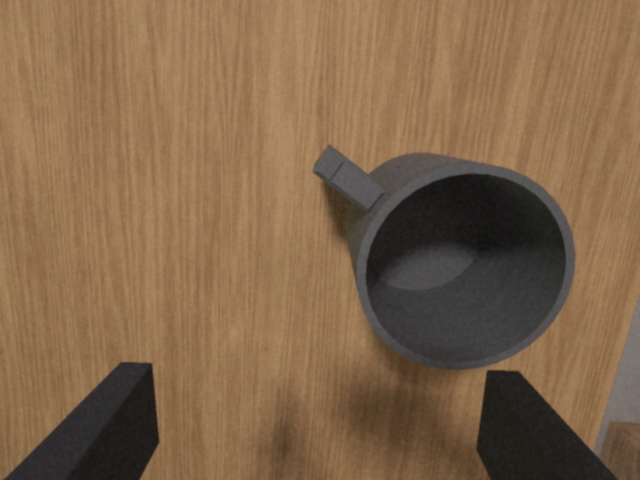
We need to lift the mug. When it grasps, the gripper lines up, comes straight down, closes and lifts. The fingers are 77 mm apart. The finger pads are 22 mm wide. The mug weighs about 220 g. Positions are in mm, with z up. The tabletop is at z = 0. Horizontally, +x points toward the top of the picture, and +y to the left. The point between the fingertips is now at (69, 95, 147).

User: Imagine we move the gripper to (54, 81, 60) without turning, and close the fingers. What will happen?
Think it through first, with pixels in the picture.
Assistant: Open fingertips: (267, 310) and (438, 314)
Their height above the table: 60 mm
Way in: a finger hits the mug at (451, 361).
Answer: A finger hits the mug on the way in.
